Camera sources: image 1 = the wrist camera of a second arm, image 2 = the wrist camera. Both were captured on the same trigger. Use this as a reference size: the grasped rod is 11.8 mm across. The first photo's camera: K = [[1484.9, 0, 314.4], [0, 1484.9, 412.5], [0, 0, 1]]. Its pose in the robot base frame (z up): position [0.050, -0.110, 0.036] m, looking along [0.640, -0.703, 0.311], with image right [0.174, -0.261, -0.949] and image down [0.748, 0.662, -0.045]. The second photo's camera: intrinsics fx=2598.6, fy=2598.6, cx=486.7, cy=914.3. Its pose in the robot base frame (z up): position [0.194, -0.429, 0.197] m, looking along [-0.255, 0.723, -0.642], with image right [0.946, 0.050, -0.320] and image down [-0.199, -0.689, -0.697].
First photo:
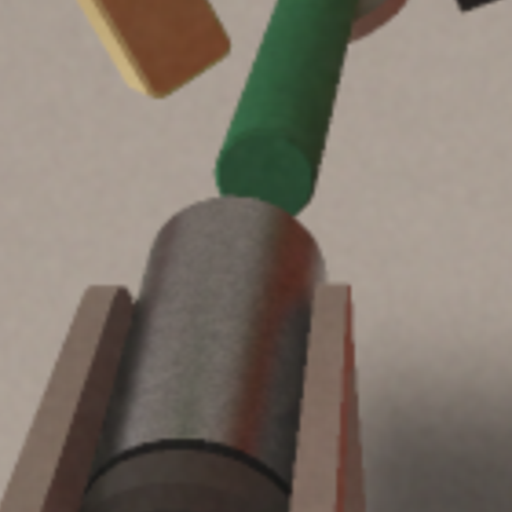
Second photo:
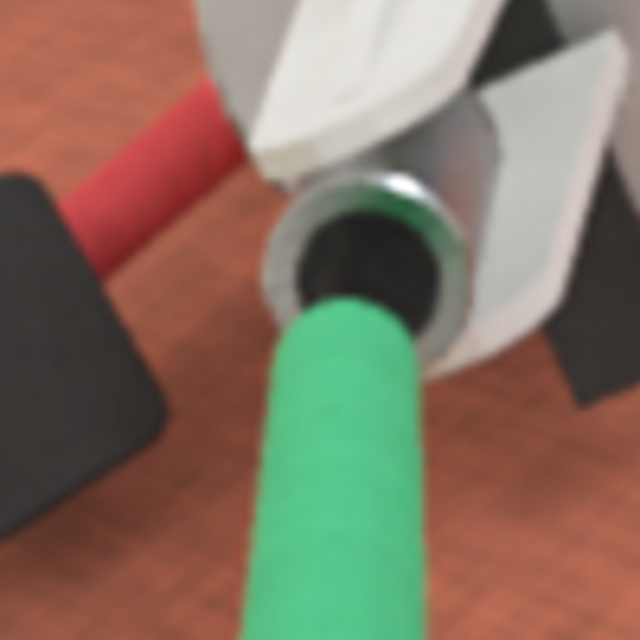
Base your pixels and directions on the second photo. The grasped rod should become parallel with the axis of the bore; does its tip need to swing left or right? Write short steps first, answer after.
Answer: Tip at (346, 370)
50 mm back along its center line: (335, 615)
If it were straight, that would be at (266, 615)
The difference has a component of 65.7 px right
At about 15.46 px/mm, that's 65.7 / 15.46 = 4.2 mm
Its back end leans asin(4.2 / 50) = 5° that way, so its tip points left
Answer: right
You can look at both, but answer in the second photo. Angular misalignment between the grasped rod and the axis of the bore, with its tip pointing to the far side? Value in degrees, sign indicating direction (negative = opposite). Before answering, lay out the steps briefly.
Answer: Tip at (346, 370)
50 mm back along its center line: (335, 615)
If it were straight, that would be at (266, 615)
The difference has a component of 21.3 px to the near side
At about 14.03 px/mm, that's 21.3 / 14.03 = 1.5 mm
Its back end leans asin(1.5 / 50) = 2° that way, so its tip points to the far side
Answer: 2
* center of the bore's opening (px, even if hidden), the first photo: (237, 273)
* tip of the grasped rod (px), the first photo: (264, 178)
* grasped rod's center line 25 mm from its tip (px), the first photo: (288, 100)
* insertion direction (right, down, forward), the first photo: [-0.05, 0.60, -0.80]
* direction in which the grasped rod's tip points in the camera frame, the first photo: [-0.09, 0.54, -0.84]
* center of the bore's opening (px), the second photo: (368, 282)
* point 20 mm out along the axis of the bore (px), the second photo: (344, 354)
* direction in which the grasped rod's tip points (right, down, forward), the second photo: [-0.03, -0.50, 0.87]
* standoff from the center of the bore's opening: 19.5 mm
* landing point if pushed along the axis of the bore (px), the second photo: (369, 299)
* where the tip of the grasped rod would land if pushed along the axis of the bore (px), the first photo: (250, 268)
